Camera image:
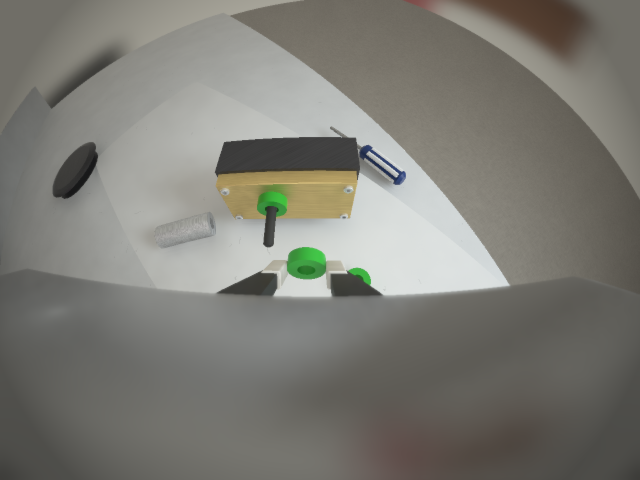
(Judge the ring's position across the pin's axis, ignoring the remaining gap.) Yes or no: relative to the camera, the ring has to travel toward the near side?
No
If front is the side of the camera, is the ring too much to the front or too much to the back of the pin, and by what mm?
Too much to the front, 19.7 mm.
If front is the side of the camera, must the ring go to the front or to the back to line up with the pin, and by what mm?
To the back, 19.7 mm.
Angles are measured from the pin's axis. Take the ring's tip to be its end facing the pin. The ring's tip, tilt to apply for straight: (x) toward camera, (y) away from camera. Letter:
x
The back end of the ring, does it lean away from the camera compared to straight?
No
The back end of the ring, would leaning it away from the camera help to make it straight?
Yes
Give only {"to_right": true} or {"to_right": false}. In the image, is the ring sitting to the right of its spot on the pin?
{"to_right": true}
